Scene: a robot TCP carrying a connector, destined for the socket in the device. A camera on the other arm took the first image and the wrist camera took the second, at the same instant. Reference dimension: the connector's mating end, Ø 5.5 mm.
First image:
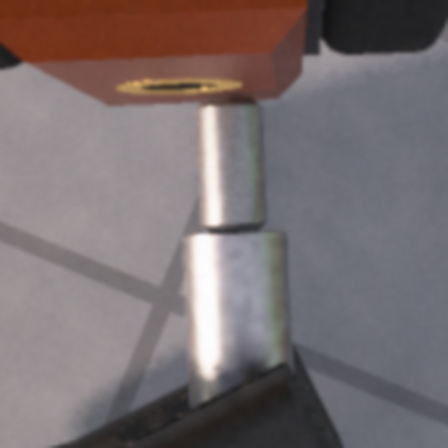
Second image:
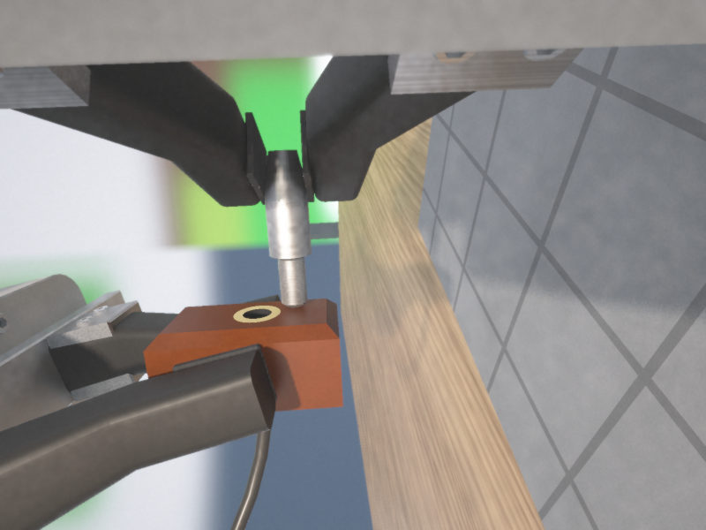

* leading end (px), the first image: (228, 98)
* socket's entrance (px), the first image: (179, 86)
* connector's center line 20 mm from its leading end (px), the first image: (239, 343)
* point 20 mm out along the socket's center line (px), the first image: (191, 353)
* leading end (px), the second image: (294, 304)
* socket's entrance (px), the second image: (257, 313)
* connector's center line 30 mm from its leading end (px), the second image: (283, 158)
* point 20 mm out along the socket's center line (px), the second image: (247, 215)
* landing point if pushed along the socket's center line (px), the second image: (295, 306)
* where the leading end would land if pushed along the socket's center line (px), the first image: (228, 94)
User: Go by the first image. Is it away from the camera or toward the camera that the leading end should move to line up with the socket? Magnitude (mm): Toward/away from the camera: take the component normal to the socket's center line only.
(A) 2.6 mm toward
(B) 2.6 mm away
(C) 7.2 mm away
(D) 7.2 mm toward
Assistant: D
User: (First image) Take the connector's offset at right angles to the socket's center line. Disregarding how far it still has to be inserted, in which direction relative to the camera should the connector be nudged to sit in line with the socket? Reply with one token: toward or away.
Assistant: toward
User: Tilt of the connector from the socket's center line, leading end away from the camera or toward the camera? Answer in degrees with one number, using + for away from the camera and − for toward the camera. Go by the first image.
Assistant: 0
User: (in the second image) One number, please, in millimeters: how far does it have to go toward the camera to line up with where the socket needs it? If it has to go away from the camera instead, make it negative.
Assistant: +2.1 mm
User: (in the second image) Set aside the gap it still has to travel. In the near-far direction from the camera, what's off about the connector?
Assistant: It's too far from the camera.
